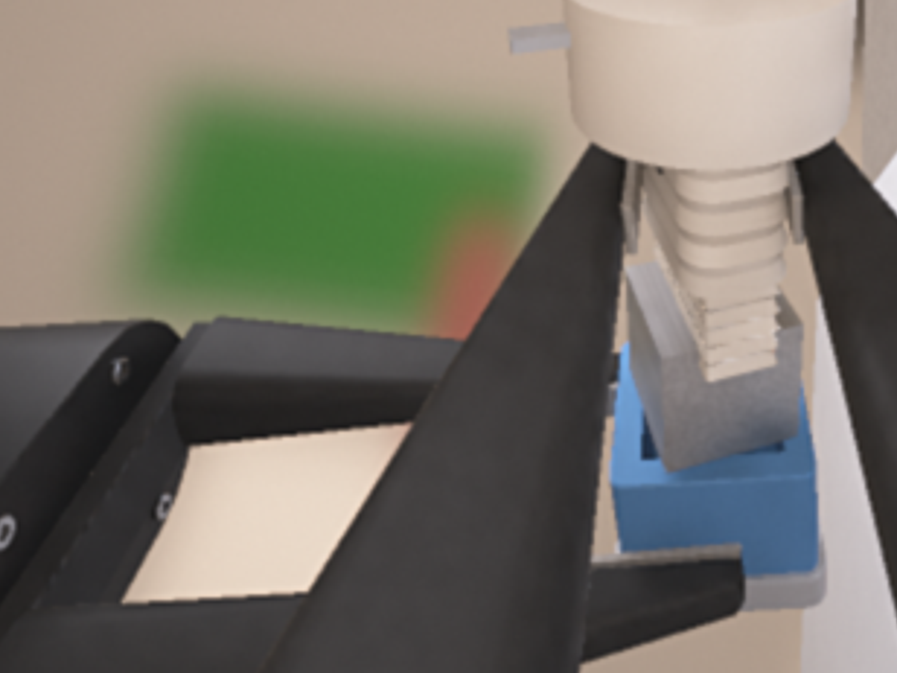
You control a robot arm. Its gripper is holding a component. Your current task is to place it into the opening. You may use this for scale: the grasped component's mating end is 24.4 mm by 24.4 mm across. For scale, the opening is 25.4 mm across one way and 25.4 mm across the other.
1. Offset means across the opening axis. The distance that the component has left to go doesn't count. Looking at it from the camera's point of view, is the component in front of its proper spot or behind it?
front

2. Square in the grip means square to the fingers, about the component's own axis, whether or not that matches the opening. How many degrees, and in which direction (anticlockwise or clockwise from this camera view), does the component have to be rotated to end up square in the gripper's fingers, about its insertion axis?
17°, clockwise

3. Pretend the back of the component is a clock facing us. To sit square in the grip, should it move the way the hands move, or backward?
It should move the way the hands move, 17°.

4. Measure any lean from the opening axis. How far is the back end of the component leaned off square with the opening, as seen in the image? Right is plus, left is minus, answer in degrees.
3°

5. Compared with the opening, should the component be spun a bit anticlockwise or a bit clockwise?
clockwise

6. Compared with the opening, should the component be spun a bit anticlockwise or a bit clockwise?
clockwise

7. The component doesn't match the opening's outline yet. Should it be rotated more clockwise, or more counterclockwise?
It should be rotated more clockwise.
